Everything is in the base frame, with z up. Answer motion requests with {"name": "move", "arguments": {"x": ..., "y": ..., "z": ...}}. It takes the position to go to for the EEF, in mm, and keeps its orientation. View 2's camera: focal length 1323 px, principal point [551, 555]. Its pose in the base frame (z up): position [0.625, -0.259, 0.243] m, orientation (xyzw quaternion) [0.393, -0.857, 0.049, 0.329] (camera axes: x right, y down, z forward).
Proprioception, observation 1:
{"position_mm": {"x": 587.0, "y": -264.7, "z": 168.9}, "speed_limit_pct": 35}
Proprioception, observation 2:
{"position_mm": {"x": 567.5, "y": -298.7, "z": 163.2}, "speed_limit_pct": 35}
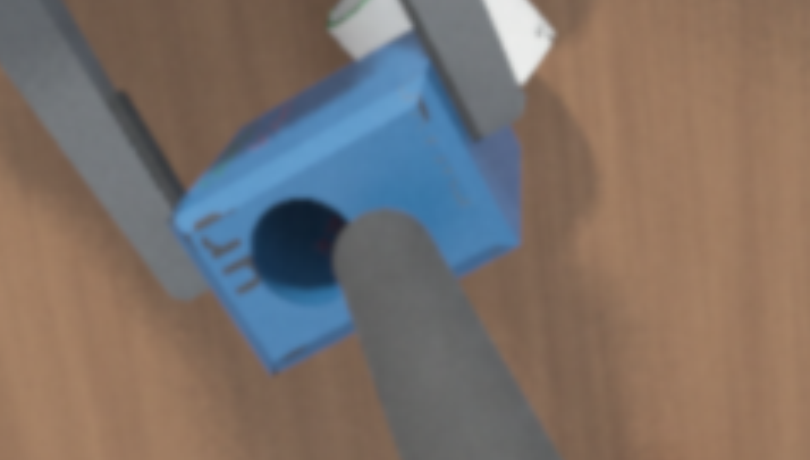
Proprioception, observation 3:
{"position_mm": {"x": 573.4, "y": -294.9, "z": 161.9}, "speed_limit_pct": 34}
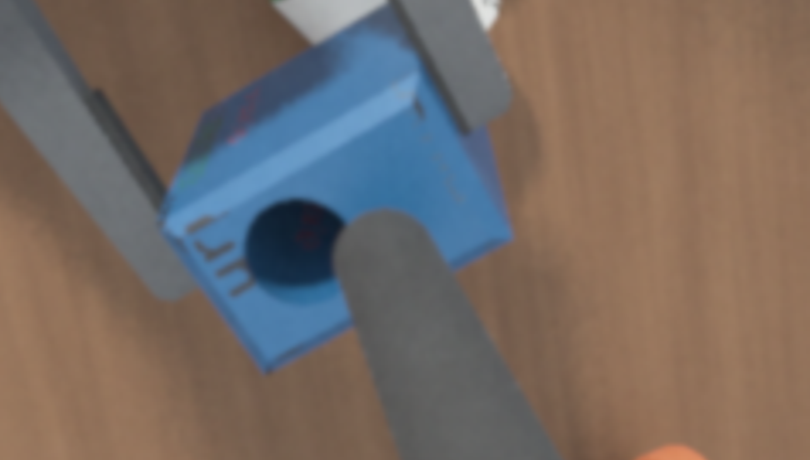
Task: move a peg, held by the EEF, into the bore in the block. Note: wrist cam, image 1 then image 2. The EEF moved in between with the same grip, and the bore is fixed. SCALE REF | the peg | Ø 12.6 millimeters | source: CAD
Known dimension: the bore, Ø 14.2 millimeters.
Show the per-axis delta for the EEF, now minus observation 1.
{"x": -13.6, "y": -30.2, "z": -7.0}

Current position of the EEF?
{"x": 573.4, "y": -294.9, "z": 161.9}

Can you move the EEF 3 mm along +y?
{"name": "move", "arguments": {"x": 573.4, "y": -291.9, "z": 161.9}}
